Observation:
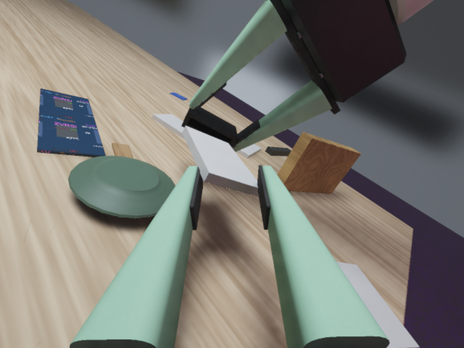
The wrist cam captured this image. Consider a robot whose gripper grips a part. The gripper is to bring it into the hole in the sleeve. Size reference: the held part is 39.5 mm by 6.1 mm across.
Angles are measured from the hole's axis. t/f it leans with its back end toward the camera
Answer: false
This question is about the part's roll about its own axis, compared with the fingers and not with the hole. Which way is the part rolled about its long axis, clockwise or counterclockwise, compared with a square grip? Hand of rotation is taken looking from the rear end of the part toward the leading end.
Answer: clockwise
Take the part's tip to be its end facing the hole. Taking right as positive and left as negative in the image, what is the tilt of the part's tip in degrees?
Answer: -17°
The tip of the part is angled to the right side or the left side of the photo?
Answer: It is angled to the left side.
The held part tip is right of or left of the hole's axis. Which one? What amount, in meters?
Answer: left, 0.0028 m
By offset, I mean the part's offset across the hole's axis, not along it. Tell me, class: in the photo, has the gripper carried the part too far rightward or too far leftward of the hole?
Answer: It has carried it too far leftward.
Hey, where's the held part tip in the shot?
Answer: (206, 138)
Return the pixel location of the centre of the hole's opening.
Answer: (210, 132)
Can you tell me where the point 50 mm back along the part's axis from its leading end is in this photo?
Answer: (226, 170)
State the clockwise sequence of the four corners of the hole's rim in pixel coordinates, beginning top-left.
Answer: (190, 117), (232, 139), (228, 145), (187, 124)
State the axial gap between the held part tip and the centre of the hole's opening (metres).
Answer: 0.0170 m
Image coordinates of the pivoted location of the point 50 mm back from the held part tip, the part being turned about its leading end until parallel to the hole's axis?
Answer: (202, 168)
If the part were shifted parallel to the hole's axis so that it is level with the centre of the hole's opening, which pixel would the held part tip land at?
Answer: (207, 130)
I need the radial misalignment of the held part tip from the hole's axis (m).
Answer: 0.0030 m
